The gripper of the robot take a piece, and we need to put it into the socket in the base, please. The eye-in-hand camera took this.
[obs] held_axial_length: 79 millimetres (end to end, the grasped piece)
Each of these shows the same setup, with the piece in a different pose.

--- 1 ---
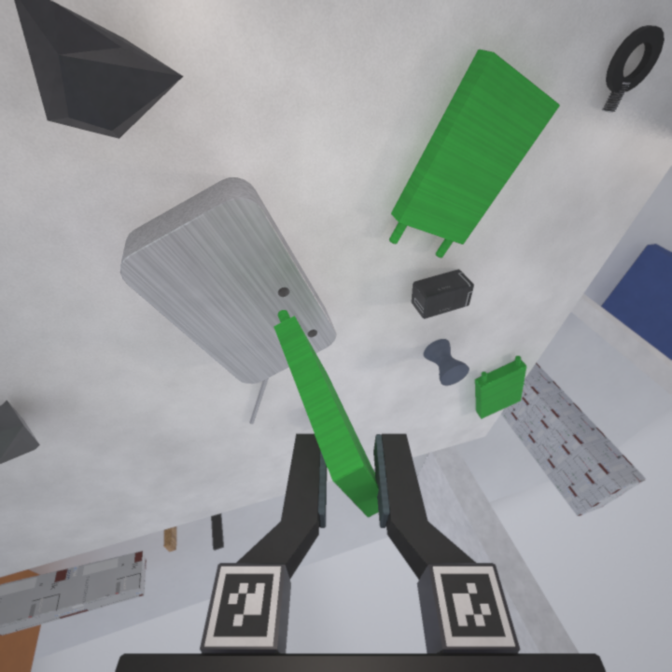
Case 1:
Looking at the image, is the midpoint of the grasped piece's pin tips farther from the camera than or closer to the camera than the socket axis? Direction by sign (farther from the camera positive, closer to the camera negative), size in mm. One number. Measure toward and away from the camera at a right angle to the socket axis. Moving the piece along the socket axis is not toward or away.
+3.4

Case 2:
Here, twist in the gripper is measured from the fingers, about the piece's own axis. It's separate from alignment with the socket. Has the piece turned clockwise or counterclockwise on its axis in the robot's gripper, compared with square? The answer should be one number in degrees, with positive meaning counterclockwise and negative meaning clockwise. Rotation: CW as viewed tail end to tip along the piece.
+18

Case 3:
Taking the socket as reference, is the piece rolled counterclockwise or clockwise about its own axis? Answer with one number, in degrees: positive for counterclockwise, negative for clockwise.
-5

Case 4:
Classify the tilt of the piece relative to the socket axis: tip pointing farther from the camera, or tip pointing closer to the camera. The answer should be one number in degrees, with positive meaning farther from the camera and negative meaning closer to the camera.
+1

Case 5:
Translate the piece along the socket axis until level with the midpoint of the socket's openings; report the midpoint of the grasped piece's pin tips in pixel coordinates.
[291, 322]

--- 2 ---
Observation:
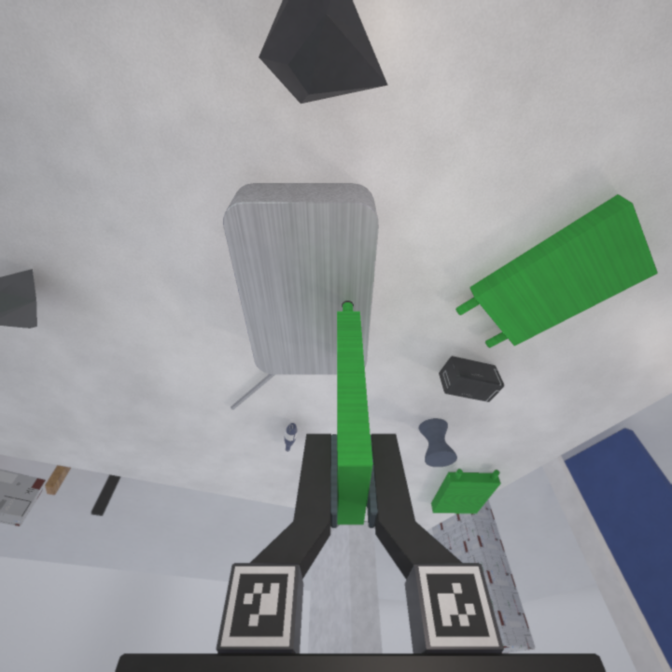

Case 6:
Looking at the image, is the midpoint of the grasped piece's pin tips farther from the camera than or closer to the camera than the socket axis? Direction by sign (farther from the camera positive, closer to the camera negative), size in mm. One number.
0.0

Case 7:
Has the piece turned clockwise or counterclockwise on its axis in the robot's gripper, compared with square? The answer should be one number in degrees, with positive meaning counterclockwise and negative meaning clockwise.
0

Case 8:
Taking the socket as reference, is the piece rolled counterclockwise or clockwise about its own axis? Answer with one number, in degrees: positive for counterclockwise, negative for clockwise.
0

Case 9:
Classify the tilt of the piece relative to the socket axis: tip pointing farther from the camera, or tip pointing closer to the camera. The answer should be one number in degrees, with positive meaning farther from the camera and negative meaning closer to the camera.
0

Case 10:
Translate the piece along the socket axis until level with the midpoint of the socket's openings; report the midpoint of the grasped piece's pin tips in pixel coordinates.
[346, 331]

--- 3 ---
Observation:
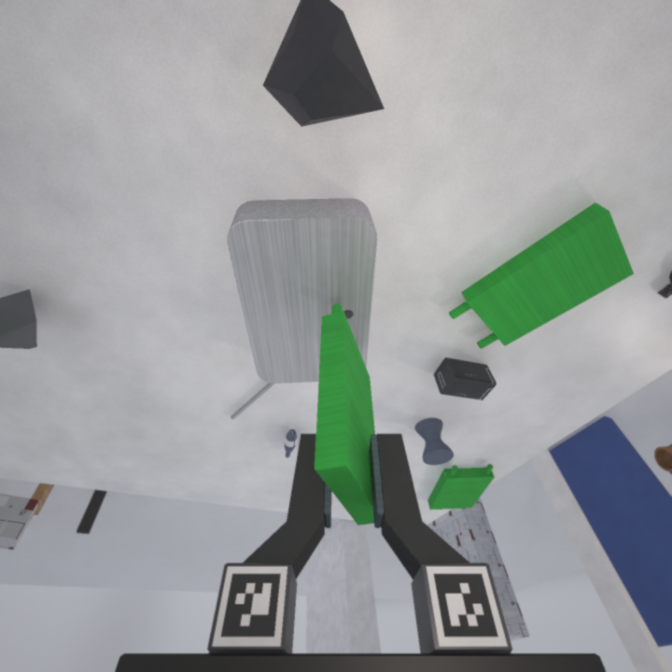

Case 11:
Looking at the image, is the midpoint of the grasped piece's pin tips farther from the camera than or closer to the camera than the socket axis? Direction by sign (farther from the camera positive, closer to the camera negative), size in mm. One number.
-6.7

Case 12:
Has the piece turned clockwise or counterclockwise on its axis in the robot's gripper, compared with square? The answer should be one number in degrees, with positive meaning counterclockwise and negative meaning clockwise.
+18

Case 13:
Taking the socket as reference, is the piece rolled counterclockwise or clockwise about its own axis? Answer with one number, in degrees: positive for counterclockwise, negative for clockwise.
+18

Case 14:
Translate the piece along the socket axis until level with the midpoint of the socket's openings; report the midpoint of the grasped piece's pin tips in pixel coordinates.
[346, 329]

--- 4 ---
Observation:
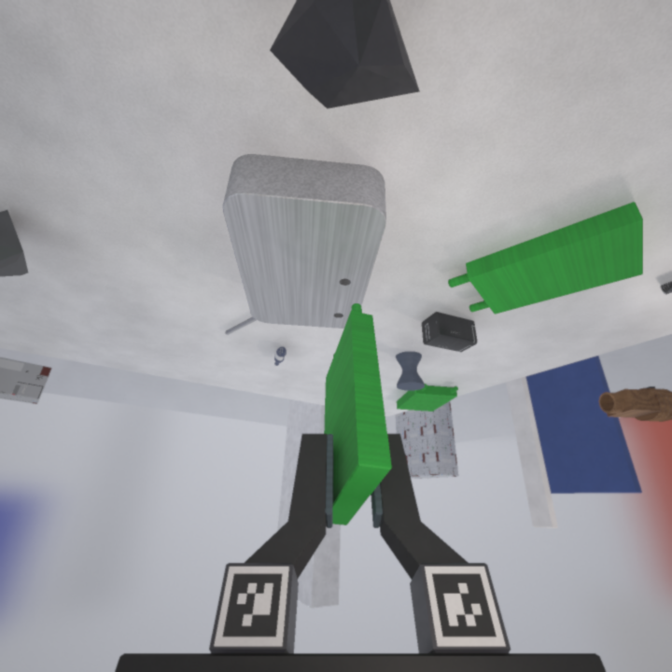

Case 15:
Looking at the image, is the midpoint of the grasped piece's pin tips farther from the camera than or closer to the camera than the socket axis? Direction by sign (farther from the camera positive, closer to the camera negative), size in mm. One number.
+0.4

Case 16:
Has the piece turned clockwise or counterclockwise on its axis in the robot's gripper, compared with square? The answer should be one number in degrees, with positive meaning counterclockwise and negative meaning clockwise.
-15

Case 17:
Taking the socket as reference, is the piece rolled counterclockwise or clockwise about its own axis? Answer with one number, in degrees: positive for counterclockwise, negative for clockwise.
-10

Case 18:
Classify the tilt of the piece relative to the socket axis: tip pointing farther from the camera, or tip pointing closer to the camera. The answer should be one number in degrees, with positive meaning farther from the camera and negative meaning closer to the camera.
+22

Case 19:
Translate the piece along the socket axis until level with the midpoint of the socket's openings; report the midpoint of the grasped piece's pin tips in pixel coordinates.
[347, 300]

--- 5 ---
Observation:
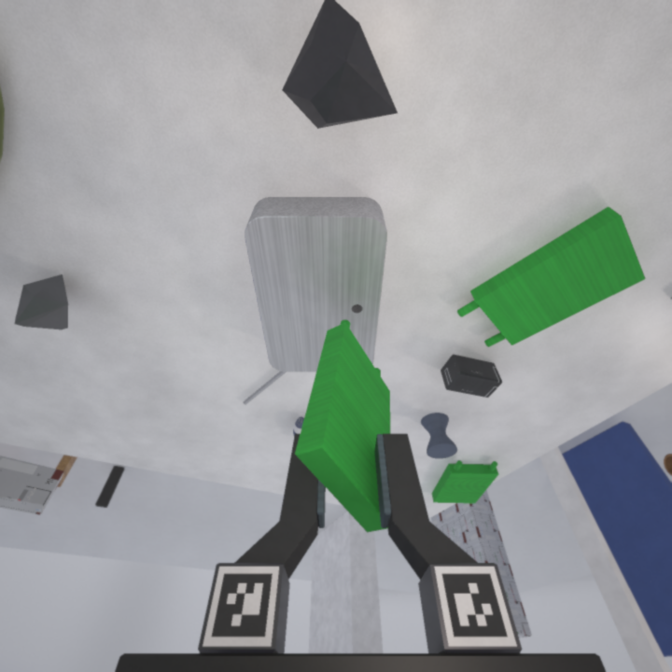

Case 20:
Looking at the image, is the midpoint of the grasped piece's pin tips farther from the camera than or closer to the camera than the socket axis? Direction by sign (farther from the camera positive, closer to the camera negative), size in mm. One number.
+0.7

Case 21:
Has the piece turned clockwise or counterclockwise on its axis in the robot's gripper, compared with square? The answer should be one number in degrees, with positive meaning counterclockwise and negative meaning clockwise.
+31

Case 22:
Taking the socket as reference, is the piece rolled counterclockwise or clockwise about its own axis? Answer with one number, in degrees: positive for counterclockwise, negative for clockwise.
+31

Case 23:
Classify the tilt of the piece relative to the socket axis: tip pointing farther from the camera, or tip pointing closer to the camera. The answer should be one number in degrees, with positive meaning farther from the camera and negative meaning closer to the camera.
+11

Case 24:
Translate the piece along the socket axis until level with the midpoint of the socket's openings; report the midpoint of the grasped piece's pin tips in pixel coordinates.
[360, 333]
